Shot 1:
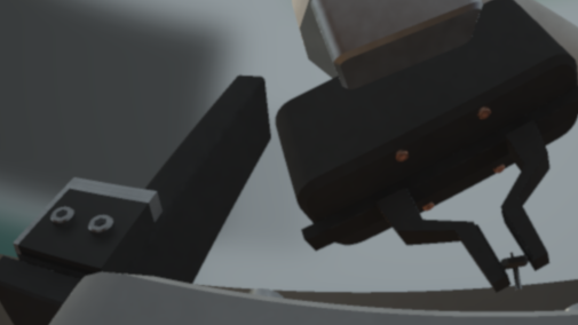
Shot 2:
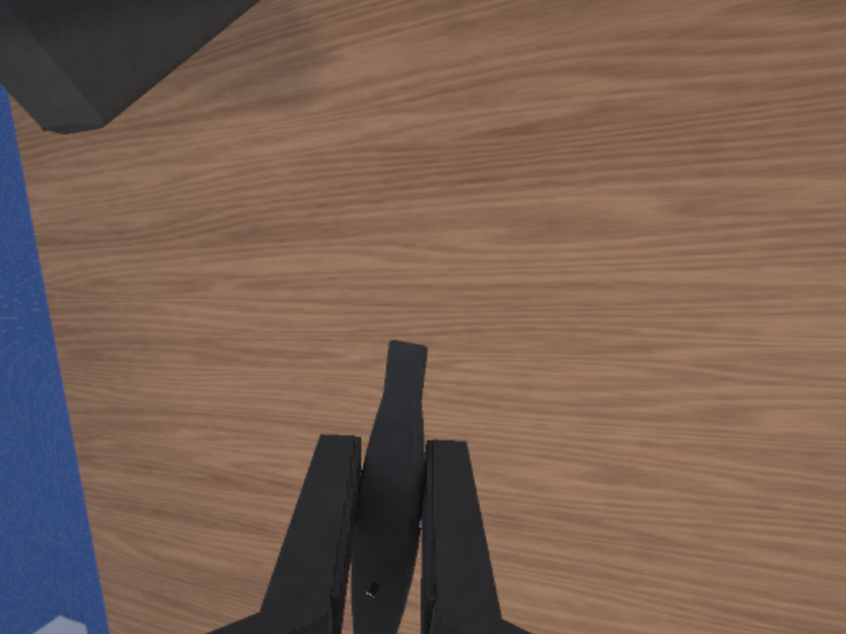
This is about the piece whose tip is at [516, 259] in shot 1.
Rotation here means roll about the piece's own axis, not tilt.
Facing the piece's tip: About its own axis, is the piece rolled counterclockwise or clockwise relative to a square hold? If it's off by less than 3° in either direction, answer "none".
Clockwise

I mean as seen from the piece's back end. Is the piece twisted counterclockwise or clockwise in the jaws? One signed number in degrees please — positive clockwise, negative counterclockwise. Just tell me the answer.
-19
